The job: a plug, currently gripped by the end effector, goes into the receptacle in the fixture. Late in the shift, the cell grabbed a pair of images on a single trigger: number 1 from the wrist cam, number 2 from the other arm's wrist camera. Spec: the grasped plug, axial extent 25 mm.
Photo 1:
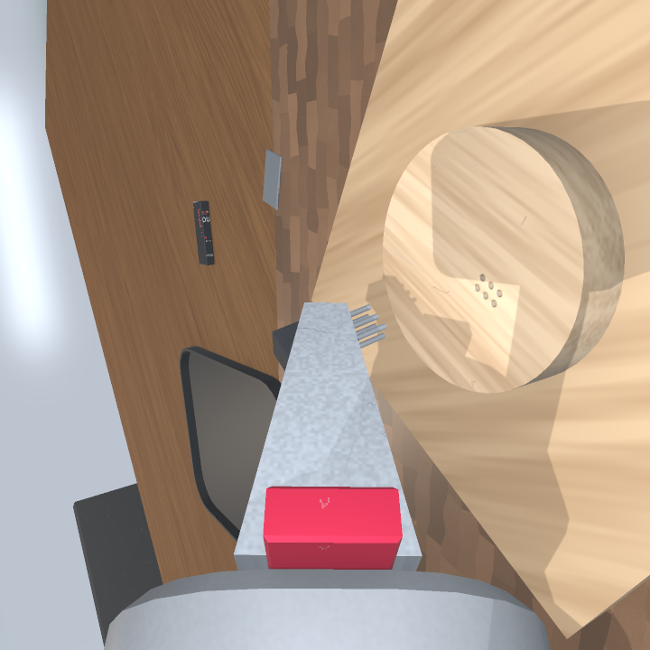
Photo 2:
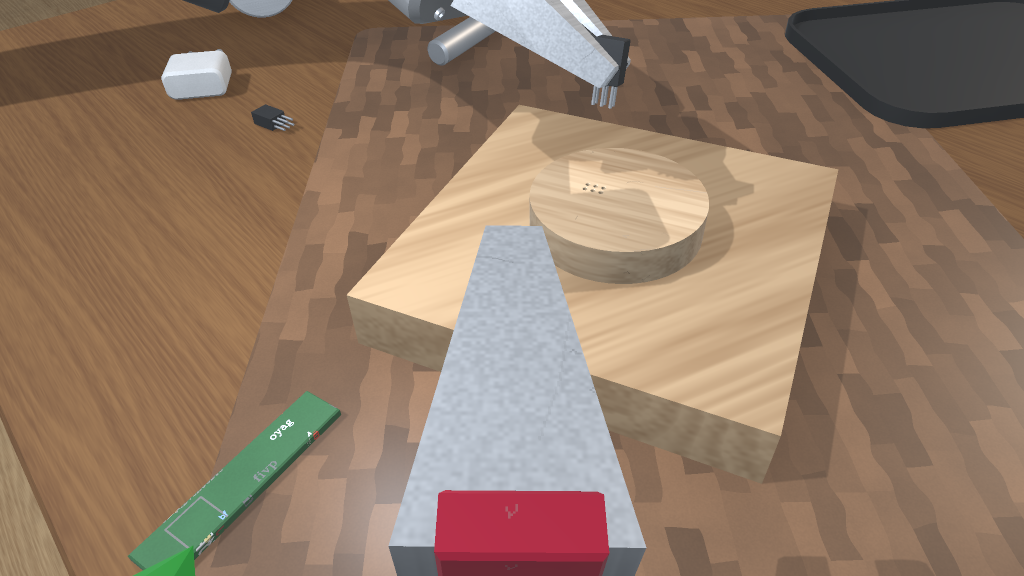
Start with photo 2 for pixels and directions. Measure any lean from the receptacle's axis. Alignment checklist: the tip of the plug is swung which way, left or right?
left
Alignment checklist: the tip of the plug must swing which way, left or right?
right
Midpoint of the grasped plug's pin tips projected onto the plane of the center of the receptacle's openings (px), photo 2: (597, 184)
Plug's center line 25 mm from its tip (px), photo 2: (612, 38)
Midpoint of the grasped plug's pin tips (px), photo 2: (602, 105)
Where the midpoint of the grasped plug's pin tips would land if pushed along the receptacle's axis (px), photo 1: (482, 299)
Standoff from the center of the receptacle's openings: 37 mm
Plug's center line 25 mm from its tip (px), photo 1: (284, 359)
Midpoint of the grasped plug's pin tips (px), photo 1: (376, 321)
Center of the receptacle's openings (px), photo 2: (594, 188)
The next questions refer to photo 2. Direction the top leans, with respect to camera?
Away from the camera.
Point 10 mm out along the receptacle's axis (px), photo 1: (461, 295)
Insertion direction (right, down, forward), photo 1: [0.84, -0.16, 0.51]
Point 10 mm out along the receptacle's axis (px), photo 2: (595, 168)
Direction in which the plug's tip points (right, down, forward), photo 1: [0.87, -0.35, 0.33]
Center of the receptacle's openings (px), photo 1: (487, 290)
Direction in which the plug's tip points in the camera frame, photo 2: [-0.09, 0.87, 0.48]
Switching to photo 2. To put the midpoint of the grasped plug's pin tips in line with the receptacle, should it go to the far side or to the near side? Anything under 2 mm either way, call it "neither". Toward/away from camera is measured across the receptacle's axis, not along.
Near side
